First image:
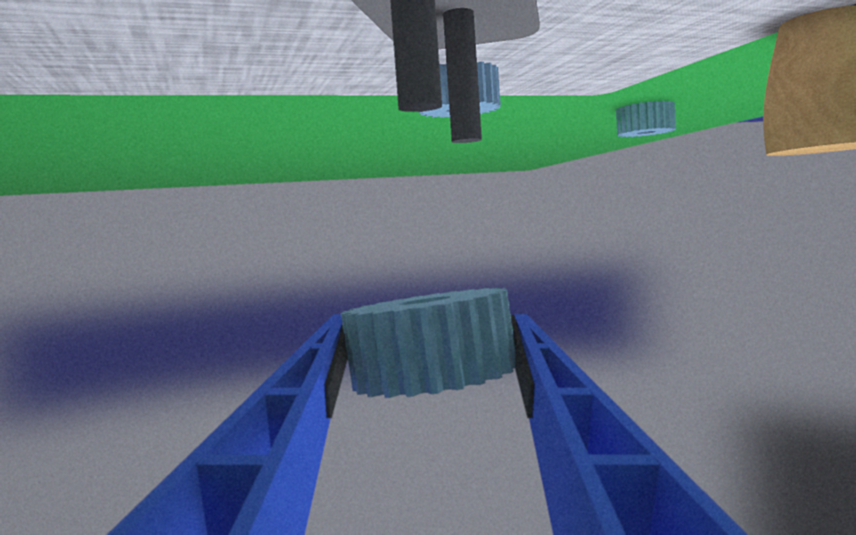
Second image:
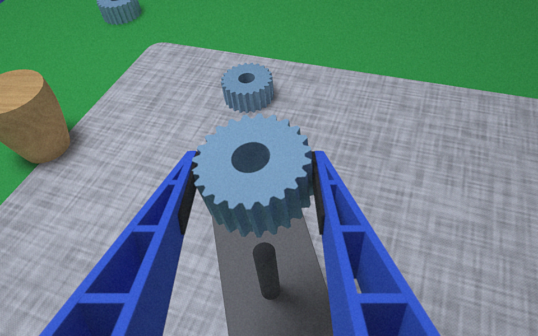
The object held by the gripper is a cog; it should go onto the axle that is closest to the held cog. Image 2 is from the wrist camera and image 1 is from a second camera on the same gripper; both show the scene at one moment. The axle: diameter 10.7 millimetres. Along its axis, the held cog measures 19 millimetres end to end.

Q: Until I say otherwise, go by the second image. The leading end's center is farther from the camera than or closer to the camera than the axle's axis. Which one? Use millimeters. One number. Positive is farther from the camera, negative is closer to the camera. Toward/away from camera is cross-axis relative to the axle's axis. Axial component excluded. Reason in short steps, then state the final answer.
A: The second image: leading end at (259, 188), axle at (264, 252)
The first image: leading end at (424, 300), axle at (420, 107)
Let g be the gap along the axis, d the offset away from the second image's camera, and s the offset to the right in the second image
s ≈ 2.7 mm
In the second image it looks 23.5 mm out along the axis: 0.48 g + 0.88 d - 0.01 s = 23.5
In the first image it looks 46.2 mm out along the axis: 0.98 g + 0.18 d + 0.03 s = 46.2
Solving: g = 46.8 mm, d = 1.2 mm
So: 1.2

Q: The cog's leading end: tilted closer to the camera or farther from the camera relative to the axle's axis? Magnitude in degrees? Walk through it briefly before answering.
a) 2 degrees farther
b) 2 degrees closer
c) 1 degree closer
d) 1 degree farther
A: Leading end at (259, 188)
10 mm back along its center line: (255, 172)
If it were straight, that would be at (257, 171)
The difference has a component of 0.7 px closer to the camera
At about 2.15 px/mm, that's 0.7 / 2.15 = 0.3 mm
Its tail end leans asin(0.3 / 10) = 2° that way, so its leading end points farther from the camera
So: a

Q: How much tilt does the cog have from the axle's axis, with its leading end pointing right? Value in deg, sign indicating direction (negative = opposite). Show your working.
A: Leading end at (259, 188)
10 mm back along its center line: (255, 172)
If it were straight, that would be at (257, 171)
The difference has a component of 2.2 px left
At about 2.81 px/mm, that's 2.2 / 2.81 = 0.8 mm
Its tail end leans asin(0.8 / 10) = 5° that way, so its leading end points right
So: 5

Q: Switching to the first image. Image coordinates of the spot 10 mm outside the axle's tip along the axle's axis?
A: (423, 149)

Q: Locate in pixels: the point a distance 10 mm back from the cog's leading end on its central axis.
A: (429, 340)

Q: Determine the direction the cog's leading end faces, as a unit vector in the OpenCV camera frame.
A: [-0.14, -0.99, -0.02]

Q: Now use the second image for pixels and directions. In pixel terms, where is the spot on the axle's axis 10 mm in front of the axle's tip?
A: (262, 241)

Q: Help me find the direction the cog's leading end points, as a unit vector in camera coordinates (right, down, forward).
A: [0.14, 0.60, 0.79]

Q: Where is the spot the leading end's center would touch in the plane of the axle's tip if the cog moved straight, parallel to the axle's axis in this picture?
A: (269, 248)

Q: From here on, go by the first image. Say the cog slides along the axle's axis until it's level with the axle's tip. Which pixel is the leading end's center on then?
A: (410, 109)

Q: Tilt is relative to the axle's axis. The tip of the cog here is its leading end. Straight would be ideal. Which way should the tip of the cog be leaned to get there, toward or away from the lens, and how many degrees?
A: Toward the lens, 3°

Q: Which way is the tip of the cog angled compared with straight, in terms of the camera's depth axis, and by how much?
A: Away from the camera, 3°
